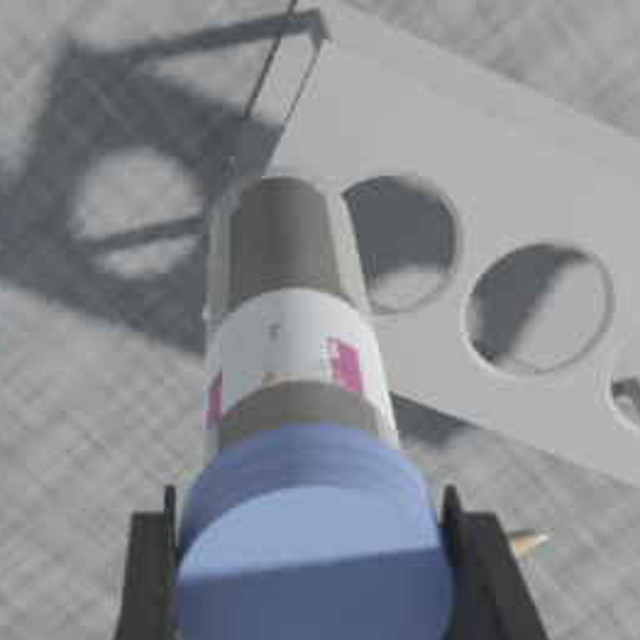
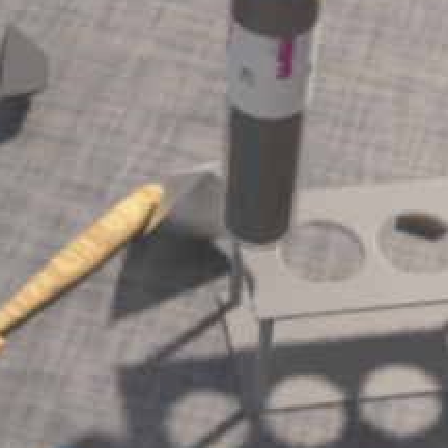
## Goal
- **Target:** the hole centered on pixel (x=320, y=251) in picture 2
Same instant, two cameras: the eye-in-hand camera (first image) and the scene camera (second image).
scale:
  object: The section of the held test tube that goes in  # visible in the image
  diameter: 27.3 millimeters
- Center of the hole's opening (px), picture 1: [384, 249]
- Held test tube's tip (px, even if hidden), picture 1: [280, 232]
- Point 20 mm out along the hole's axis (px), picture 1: [395, 286]
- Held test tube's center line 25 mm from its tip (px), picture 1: [284, 283]
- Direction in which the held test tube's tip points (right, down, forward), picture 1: [0.02, -0.59, 0.81]
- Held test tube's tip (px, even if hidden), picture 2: [257, 223]
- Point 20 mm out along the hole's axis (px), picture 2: [326, 211]
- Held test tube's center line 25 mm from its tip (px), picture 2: [262, 171]
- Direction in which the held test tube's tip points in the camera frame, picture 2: [-0.06, 0.53, 0.85]
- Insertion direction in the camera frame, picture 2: [-0.07, 0.54, 0.84]
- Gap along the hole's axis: 17.1 mm
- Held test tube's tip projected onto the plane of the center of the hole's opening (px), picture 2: [254, 257]
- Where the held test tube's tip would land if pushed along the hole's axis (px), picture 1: [276, 203]
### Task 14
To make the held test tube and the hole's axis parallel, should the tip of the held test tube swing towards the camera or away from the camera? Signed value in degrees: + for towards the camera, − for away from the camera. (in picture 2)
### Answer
1.0
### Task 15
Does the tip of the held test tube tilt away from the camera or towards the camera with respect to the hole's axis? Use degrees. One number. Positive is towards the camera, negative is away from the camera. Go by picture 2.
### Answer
-1.0
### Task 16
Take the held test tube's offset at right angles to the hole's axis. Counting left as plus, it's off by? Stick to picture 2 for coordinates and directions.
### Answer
23.9 mm
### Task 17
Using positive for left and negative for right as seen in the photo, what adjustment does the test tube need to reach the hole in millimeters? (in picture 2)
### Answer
-23.9 mm
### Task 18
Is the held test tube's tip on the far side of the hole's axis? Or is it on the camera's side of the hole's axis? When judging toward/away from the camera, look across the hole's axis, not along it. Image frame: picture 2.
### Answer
Camera's side
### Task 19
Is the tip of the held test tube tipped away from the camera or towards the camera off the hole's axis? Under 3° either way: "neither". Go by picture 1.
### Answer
neither
